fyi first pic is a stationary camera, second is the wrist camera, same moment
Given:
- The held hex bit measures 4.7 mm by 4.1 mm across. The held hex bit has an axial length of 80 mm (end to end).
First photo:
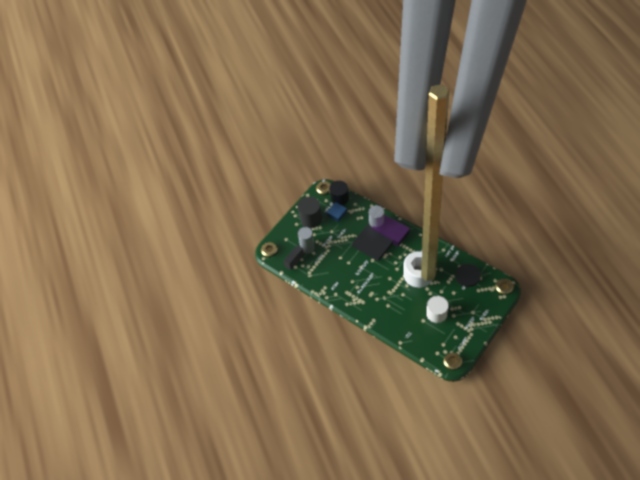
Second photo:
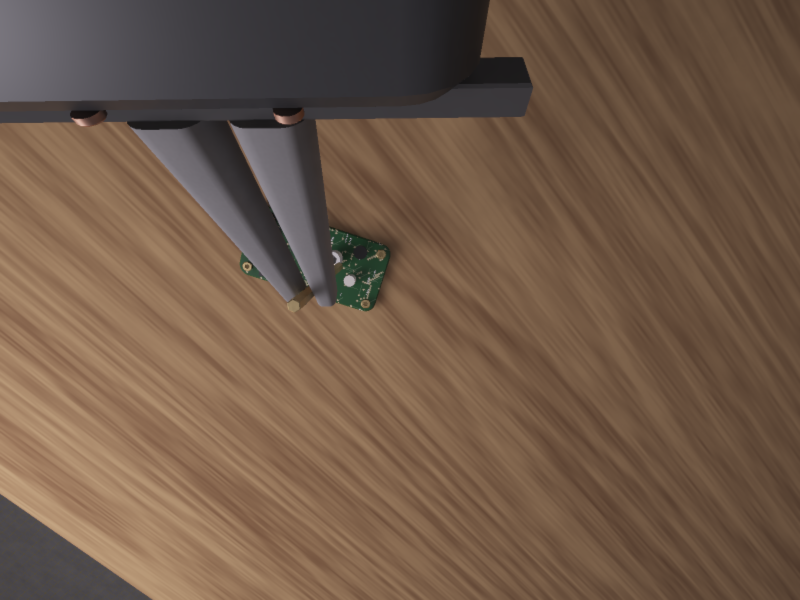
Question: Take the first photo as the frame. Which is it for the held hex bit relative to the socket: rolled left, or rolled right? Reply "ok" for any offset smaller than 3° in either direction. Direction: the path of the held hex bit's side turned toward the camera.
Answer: right
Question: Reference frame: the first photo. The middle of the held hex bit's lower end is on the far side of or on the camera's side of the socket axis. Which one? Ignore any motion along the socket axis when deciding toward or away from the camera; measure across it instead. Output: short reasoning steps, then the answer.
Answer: The first photo: tip at (428, 275), socket at (419, 263)
The second photo: tip at (339, 266), socket at (332, 259)
Let g be the gap along the axis, d the offset away from the first photo's camera, and s the offset to the right in the first photo
s ≈ 2.9 mm
In the first photo it looks -3.5 mm out along the axis: 0.52 g + 0.86 d - 0.01 s = -3.5
In the second photo it looks 5.0 mm across the axis (down is positive): -0.93 d + 0.38 s = 5.0
Solving: g = 0.3 mm, d = -4.2 mm
Final answer: camera's side
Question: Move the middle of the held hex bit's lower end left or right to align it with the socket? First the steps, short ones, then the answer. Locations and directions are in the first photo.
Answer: Tip at (428, 275), socket at (419, 263)
Gap along the axis ≈ 0.2 mm
Pushed straight in, it lands at (428, 275)
Its miss has a component of 9.6 px right
Scale that way ≈ 3.26 px/mm
Offset = 9.6 / 3.26 = 2.9 mm
Final answer: left
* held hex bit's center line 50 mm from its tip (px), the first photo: (434, 175)
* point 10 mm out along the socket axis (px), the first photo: (420, 246)
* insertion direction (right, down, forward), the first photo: [0.09, 0.54, 0.83]
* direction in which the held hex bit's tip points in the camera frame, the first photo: [0.09, 0.54, 0.83]
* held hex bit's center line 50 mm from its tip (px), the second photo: (316, 285)
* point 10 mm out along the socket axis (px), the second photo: (328, 262)
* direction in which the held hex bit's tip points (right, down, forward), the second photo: [0.00, -0.26, 0.97]
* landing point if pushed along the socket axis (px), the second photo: (339, 266)
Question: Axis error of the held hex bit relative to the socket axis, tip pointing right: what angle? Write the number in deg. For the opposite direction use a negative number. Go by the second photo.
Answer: 0
